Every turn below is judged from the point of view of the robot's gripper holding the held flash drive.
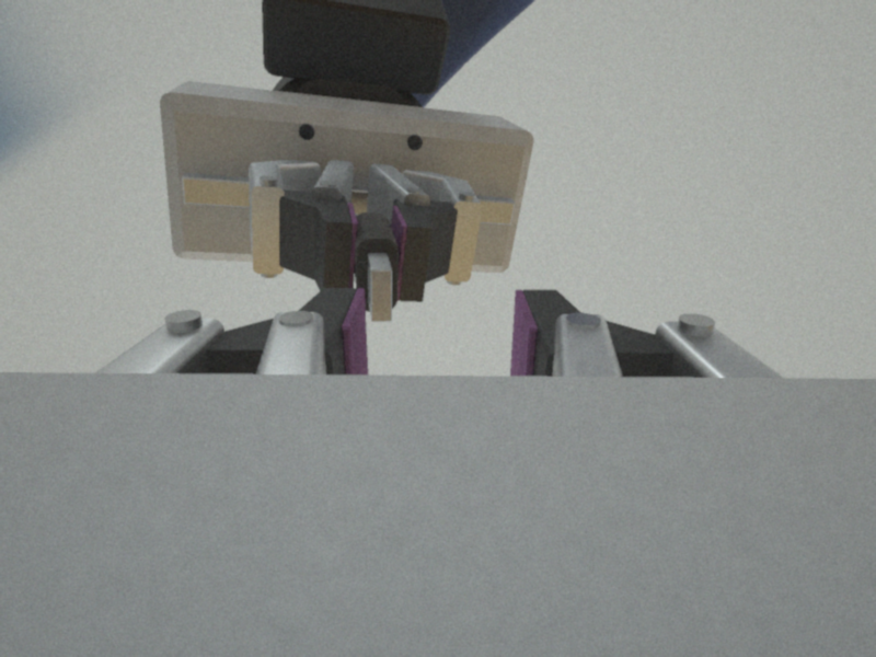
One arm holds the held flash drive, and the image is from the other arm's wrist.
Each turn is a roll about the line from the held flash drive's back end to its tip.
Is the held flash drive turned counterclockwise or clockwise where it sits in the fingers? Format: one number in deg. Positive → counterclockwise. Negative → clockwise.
-5
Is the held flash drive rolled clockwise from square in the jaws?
Yes
